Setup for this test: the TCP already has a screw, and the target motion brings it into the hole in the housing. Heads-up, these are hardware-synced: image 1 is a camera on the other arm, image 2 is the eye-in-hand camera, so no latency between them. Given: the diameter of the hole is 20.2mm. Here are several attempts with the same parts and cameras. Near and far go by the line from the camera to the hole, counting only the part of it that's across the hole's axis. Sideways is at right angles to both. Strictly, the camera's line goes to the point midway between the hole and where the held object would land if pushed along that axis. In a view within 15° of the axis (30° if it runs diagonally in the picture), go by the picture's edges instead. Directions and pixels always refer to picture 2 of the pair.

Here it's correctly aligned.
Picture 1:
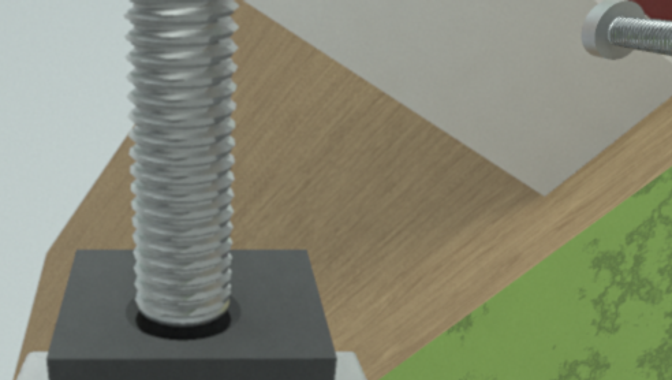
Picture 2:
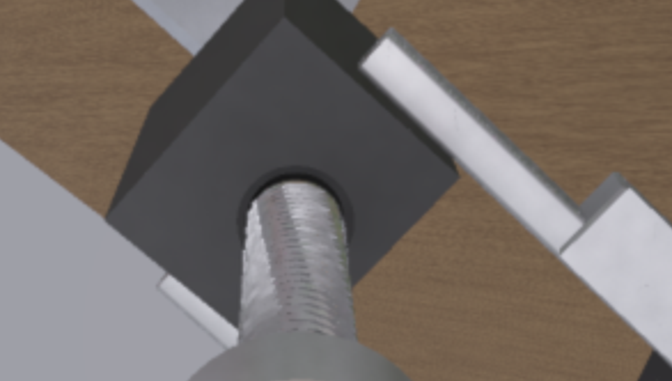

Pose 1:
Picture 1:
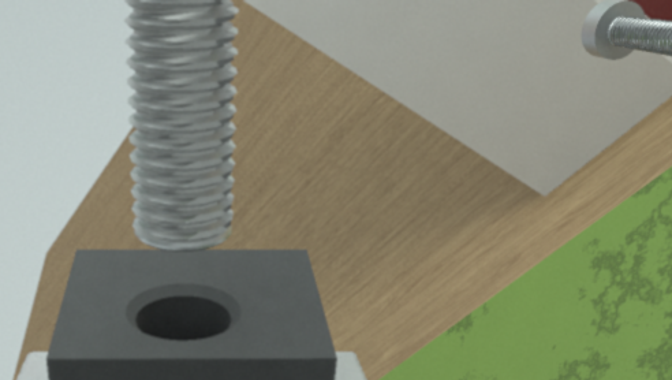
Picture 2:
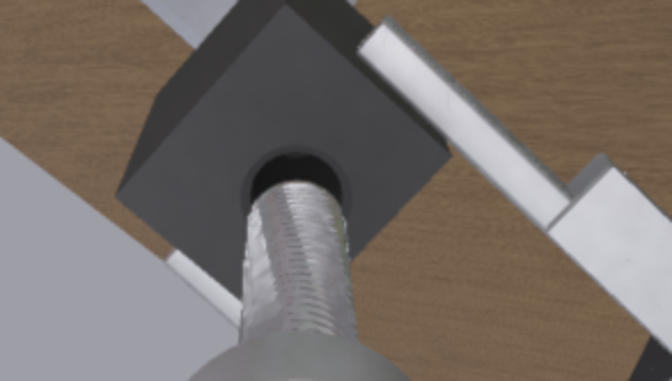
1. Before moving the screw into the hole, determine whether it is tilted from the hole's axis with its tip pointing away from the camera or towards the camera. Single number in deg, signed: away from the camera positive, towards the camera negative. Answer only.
0
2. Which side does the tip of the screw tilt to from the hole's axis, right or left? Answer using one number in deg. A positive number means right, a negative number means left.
0
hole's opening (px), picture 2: (296, 199)

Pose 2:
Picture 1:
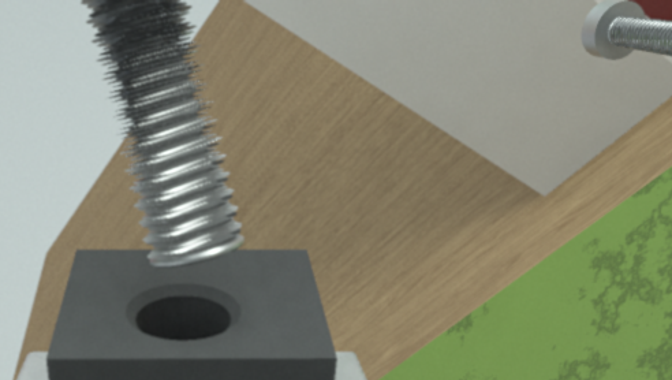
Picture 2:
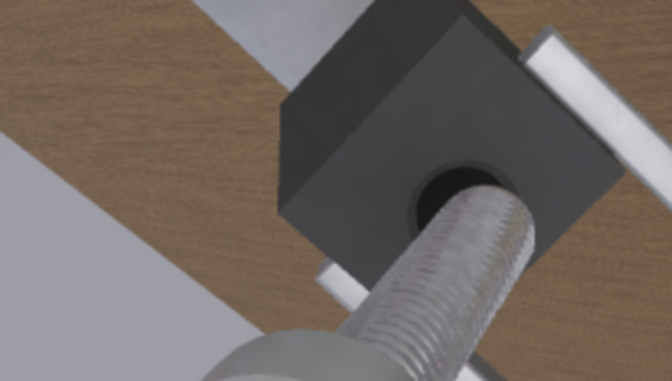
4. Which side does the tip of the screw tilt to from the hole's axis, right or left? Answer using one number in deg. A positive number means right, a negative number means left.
19
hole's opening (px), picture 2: (464, 215)
